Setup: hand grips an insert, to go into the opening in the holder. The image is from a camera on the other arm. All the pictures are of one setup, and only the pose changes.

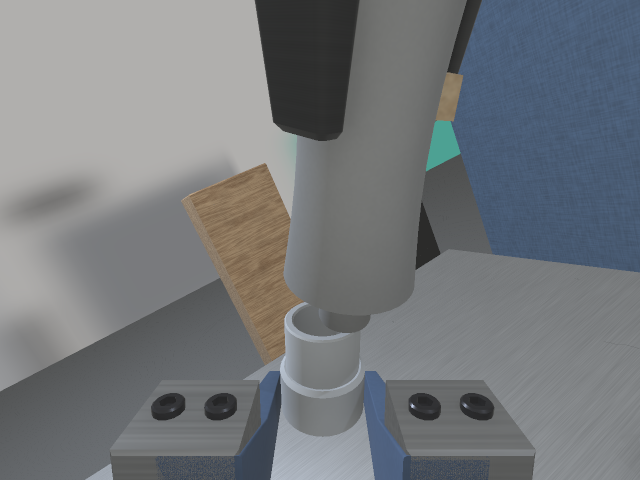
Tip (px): [344, 316]

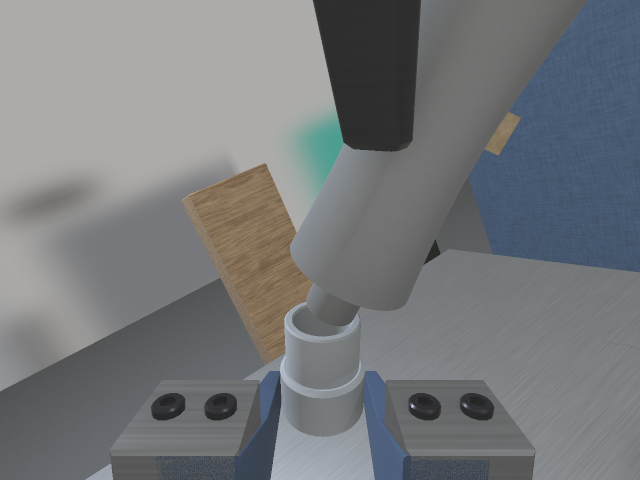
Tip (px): [329, 309]

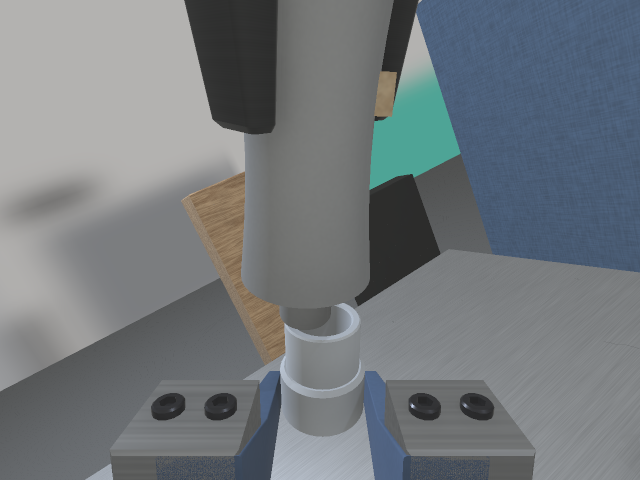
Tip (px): [305, 314]

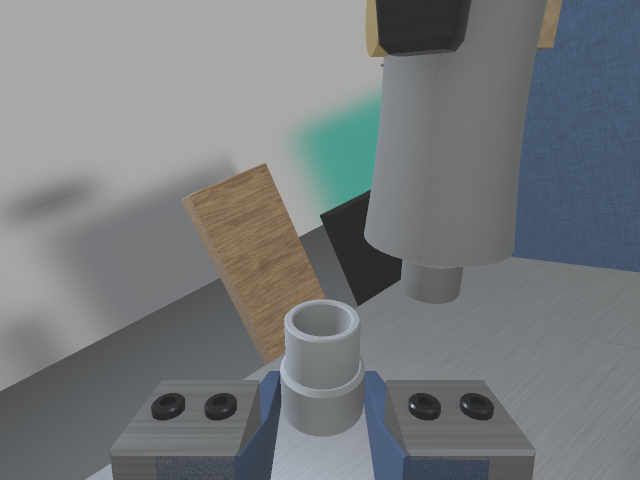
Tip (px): [429, 289]

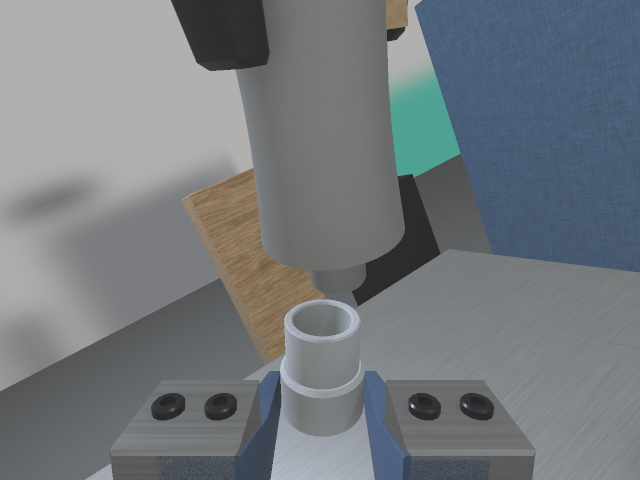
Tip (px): [338, 277]

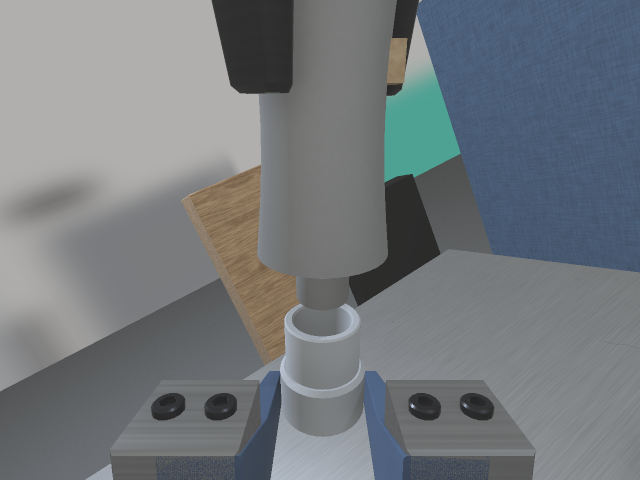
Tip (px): [322, 297]

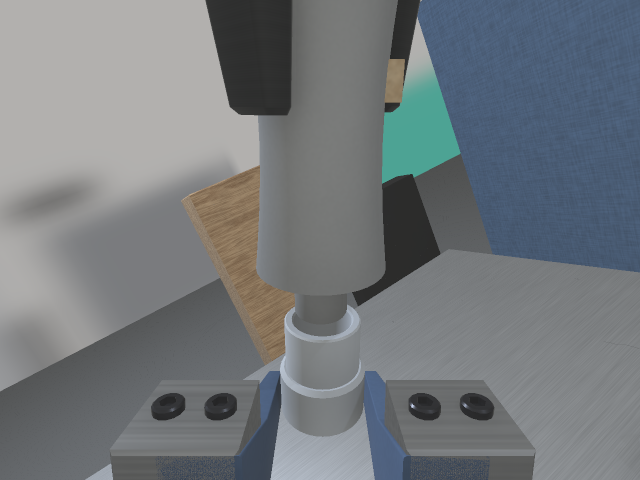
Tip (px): [320, 310]

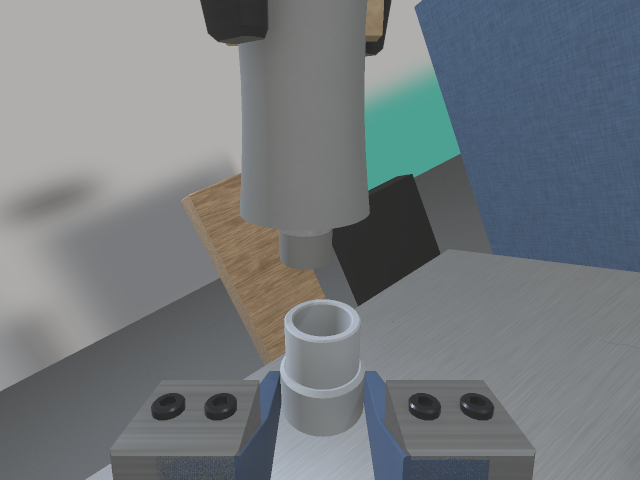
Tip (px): [306, 259]
